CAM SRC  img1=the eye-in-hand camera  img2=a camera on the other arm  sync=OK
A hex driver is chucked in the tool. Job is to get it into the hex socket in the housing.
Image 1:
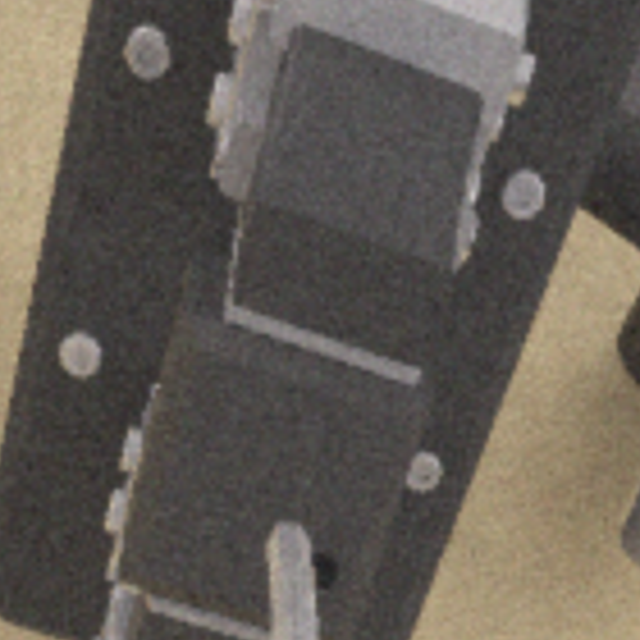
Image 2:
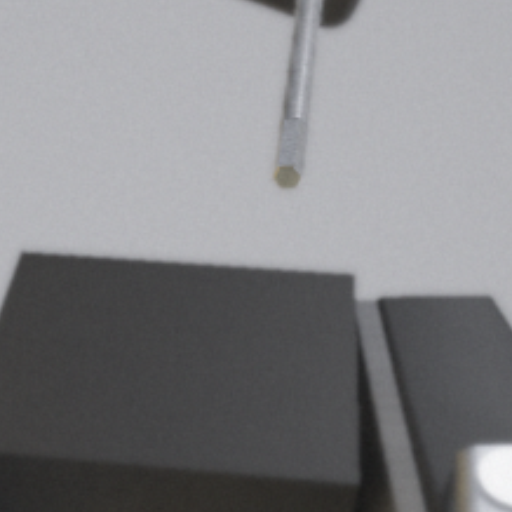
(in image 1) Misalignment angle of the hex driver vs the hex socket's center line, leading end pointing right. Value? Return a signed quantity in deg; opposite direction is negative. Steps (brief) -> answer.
Leading end at (288, 540)
20 mm back along its center line: (295, 633)
If it were straight, that would be at (288, 639)
The difference has a component of 6.8 px right
At about 12.87 px/mm, that's 6.8 / 12.87 = 0.5 mm
Its rear end leans asin(0.5 / 20) = 1° that way, so its leading end points left
So: -1

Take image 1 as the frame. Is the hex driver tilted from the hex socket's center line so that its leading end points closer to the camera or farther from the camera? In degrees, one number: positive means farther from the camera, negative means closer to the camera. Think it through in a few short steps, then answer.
Leading end at (288, 540)
20 mm back along its center line: (295, 633)
If it were straight, that would be at (288, 639)
The difference has a component of 6.0 px closer to the camera
At about 12.57 px/mm, that's 6.0 / 12.57 = 0.5 mm
Its rear end leans asin(0.5 / 20) = 1° that way, so its leading end points farther from the camera
So: 1

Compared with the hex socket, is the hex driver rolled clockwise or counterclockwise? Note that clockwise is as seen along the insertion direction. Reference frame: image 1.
counterclockwise

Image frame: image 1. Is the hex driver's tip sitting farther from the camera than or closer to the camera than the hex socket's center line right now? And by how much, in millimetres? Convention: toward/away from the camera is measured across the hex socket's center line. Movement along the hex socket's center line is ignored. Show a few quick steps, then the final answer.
Image 1: leading end at (288, 540), hex socket at (321, 571)
Image 2: leading end at (287, 178), hex socket at (127, 293)
Let g be the gap along the axis, d the offset away from image 1's camera, and s the offset to the right in image 1
s ≈ -3.0 mm
In image 1 it looks -2.5 mm out along the axis: 0.37 g + 0.93 d + 0.02 s = -2.5
In image 2 it looks 16.4 mm out along the axis: 0.65 g + 0.08 d + 0.75 s = 16.4
Solving: g = 30.5 mm, d = -14.8 mm
So: 14.8 mm closer
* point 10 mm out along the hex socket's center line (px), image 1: (322, 611)
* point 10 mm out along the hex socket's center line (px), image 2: (143, 225)
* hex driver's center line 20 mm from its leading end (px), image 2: (298, 87)
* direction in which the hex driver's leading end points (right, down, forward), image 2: [-0.15, 0.68, -0.71]
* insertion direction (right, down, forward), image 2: [-0.12, 0.67, -0.73]
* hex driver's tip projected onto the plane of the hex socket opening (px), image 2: (275, 368)
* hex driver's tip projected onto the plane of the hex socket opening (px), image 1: (288, 418)

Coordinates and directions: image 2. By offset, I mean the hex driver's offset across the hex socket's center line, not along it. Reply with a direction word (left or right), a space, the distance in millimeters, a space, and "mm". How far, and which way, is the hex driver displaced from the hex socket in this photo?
right 13.6 mm
